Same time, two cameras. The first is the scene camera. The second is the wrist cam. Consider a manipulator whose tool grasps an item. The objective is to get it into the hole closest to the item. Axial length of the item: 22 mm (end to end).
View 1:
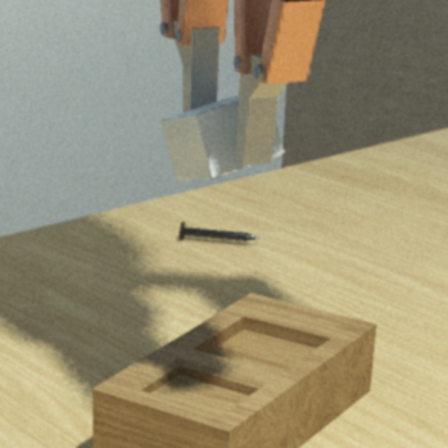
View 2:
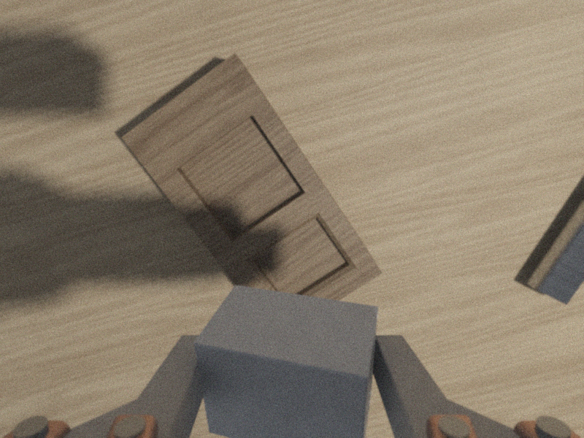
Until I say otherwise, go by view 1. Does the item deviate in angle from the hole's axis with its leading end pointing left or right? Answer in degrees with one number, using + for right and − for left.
+17
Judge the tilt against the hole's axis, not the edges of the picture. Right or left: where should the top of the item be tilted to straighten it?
right
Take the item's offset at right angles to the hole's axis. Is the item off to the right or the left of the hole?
It's off to the right.
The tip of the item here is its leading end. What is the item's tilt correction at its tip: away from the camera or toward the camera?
The tip needs 11° away from the camera.
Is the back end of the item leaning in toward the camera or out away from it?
away
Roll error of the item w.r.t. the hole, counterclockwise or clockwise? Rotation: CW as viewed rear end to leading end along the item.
clockwise
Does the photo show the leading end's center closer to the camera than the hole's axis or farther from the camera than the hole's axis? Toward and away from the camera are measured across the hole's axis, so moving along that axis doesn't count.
farther
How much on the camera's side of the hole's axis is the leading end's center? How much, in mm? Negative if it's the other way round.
-6.1
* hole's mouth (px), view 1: [199, 385]
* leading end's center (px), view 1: [229, 167]
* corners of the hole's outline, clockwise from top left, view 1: [138, 386], [179, 361], [259, 384], [220, 411]
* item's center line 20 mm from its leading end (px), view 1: [213, 111]
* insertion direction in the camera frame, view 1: [0.02, 0.88, 0.48]
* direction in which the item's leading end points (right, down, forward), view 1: [0.30, 0.92, 0.26]
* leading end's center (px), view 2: [304, 338]
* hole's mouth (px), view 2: [301, 263]
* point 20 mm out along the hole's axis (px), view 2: [302, 280]
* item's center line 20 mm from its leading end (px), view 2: [280, 402]
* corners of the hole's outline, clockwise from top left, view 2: [251, 261], [317, 218], [350, 266], [286, 306]
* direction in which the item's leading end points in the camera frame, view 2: [0.28, -0.41, 0.87]
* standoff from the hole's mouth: 82.0 mm
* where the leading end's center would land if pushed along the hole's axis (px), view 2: [296, 242]
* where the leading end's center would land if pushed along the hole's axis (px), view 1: [221, 379]
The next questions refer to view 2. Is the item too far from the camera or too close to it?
Too close to the camera, by 10.2 mm.
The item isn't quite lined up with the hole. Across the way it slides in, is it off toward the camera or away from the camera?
toward
